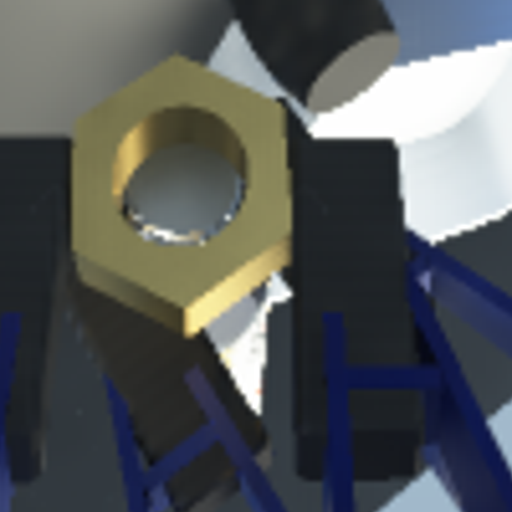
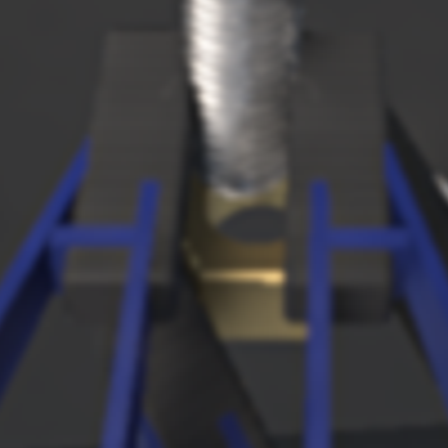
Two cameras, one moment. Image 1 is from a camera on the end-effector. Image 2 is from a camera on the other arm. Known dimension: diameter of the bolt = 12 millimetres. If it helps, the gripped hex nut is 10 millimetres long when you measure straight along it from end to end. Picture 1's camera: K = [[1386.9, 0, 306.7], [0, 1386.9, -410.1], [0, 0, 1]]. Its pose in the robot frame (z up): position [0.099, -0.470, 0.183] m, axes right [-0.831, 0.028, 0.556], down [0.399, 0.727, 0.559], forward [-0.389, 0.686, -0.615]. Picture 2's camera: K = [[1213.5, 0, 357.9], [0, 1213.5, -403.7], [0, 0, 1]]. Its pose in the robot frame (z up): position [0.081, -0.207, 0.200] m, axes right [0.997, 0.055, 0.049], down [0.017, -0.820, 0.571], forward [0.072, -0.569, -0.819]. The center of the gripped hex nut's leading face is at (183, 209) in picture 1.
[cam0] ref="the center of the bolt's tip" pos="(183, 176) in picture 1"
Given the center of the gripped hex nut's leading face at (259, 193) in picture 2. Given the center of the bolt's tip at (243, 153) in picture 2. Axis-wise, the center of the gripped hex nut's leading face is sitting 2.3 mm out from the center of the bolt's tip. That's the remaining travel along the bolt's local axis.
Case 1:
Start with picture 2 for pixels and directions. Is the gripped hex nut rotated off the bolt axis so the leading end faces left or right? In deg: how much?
0 degrees

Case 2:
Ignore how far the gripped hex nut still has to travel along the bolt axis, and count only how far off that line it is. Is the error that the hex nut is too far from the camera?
No

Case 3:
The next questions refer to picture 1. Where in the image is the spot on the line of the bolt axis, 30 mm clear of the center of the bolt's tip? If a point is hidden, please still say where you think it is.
(175, 56)

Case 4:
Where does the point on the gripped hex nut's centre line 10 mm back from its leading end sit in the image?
(181, 174)

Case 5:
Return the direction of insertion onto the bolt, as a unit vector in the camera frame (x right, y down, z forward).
[-0.05, 0.65, 0.76]

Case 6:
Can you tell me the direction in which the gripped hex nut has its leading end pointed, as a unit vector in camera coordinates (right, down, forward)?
[-0.05, 0.65, 0.76]

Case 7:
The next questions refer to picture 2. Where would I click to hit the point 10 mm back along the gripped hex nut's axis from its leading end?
(258, 251)

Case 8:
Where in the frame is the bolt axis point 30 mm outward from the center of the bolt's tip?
(242, 320)

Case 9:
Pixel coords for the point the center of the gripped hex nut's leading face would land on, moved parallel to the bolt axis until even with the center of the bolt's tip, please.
(259, 178)

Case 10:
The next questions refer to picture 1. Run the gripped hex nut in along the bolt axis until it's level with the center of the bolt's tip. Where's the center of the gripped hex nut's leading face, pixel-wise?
(184, 216)
